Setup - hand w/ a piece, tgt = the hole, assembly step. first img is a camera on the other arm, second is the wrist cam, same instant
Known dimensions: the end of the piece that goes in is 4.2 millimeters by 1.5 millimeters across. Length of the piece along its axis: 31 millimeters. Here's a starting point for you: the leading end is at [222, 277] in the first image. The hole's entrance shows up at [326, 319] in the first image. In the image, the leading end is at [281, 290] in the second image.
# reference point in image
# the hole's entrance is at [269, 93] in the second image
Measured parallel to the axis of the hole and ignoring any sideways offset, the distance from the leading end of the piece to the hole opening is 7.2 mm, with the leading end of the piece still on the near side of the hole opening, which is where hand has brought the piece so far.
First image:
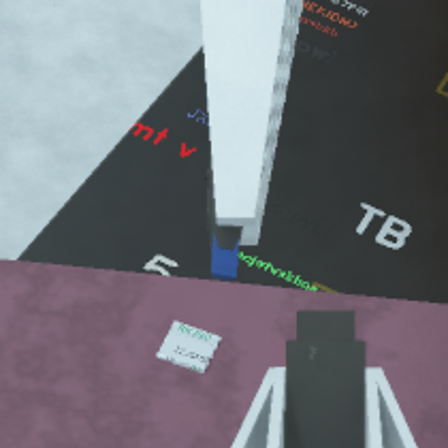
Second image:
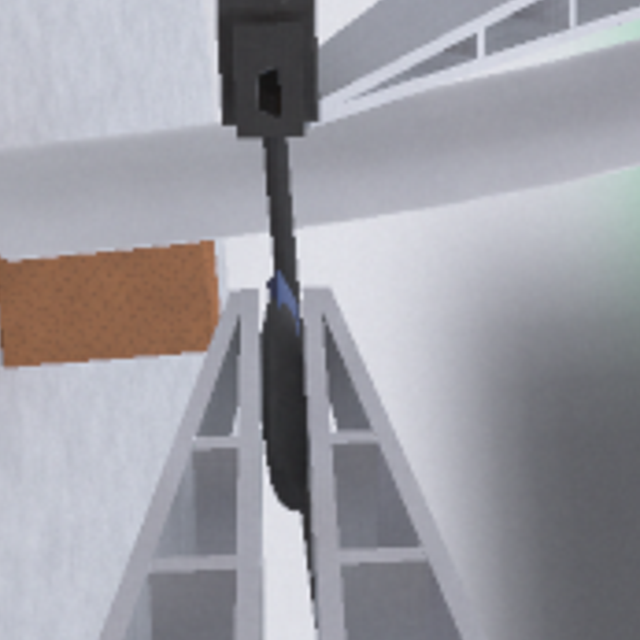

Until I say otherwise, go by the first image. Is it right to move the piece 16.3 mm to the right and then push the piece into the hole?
Not yet. Twist the piece 23° clockwise, as seen from its tail end. Then make that move, and push it straight in.
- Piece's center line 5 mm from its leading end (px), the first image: [224, 249]
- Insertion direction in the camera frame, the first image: [0.02, 0.88, -0.48]
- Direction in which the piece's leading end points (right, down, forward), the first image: [0.02, 0.88, -0.48]
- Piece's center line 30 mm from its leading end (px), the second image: [286, 480]
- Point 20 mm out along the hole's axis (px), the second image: [271, 193]
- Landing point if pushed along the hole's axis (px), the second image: [279, 252]
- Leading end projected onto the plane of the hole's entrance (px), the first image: [220, 317]
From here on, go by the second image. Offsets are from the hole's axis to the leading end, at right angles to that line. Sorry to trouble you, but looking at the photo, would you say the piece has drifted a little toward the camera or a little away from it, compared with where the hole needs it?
away
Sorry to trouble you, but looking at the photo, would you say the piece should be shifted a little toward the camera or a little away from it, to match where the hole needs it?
toward
